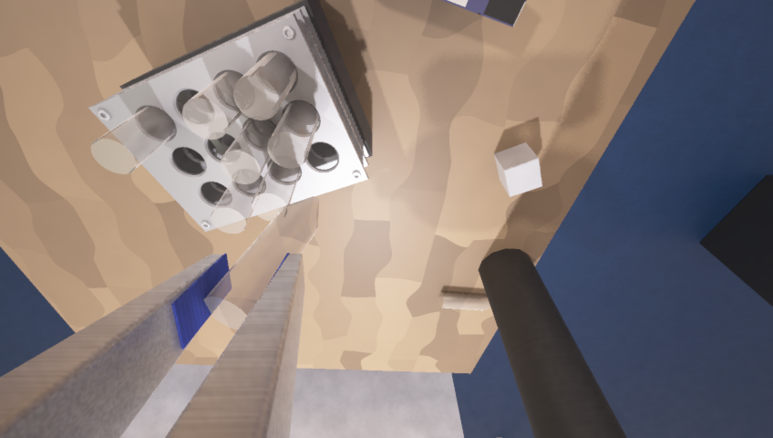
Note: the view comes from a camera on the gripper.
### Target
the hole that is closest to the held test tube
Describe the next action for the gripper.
Tilt the held test tube's tail end 17 degrees right and 6 degrees closer to the camera, pivoting on its tip. Move the held test tube 1.5 mm left. Then slide it straight in.

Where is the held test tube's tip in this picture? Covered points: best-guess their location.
x=314, y=200

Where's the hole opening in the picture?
x=321, y=157

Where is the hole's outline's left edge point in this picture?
x=306, y=153

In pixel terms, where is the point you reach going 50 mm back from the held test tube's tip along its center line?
x=253, y=281

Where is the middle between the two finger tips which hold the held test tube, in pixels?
x=259, y=270

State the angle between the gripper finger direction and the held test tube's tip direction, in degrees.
28 degrees

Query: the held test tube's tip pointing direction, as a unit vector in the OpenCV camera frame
[0.29, -0.61, 0.74]

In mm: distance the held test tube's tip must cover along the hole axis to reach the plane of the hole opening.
40.6 mm

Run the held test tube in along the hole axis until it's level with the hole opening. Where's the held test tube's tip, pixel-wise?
x=324, y=157

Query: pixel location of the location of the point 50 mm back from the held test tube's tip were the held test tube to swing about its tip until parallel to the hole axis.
x=295, y=285
